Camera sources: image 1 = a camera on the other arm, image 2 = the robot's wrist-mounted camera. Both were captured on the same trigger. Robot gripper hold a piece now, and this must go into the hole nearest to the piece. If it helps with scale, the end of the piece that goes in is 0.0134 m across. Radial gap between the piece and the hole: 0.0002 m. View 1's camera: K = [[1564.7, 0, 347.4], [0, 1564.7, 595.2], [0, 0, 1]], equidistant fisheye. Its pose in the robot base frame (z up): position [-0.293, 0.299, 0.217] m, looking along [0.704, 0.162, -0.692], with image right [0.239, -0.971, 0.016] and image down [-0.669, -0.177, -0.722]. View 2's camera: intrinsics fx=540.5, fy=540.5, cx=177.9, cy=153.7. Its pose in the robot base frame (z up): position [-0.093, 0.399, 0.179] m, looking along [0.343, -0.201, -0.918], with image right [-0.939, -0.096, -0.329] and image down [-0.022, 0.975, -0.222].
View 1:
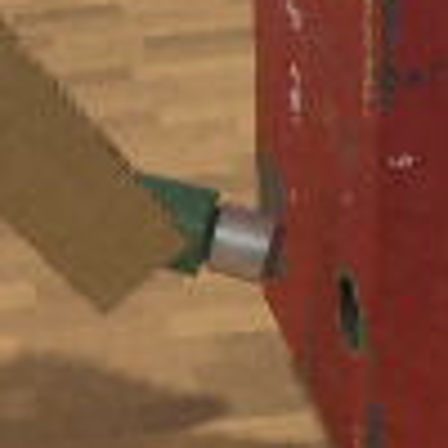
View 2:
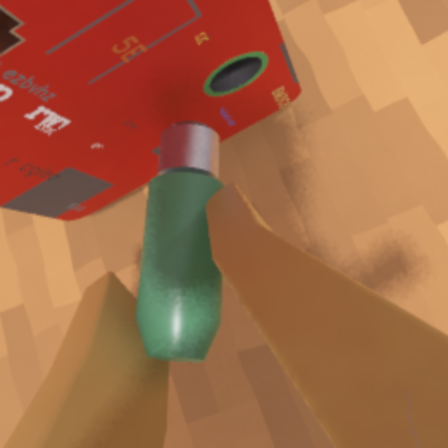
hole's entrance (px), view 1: [349, 312]
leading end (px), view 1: [279, 252]
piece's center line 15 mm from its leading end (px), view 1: [201, 232]
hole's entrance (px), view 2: [235, 75]
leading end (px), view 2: [190, 130]
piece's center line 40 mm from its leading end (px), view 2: [178, 310]
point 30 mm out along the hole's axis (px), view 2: [295, 184]
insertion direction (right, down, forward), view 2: [-0.40, -0.85, 0.35]
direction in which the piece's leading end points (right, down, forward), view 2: [0.07, -0.90, 0.42]
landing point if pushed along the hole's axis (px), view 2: [175, 98]
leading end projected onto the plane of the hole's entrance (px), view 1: [326, 246]
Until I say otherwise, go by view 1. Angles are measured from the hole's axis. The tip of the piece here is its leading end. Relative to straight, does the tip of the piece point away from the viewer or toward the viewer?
toward
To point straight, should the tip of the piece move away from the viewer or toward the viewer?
away
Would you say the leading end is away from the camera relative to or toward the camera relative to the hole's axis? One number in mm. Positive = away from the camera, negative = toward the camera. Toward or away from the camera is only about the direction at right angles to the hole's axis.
+9
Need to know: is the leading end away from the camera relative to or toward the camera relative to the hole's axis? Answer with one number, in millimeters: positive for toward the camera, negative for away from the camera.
-9
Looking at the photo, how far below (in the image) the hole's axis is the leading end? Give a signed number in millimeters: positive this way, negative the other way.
-13
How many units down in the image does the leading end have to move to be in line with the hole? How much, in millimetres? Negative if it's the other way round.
+13
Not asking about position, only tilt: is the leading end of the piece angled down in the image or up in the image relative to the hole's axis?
down
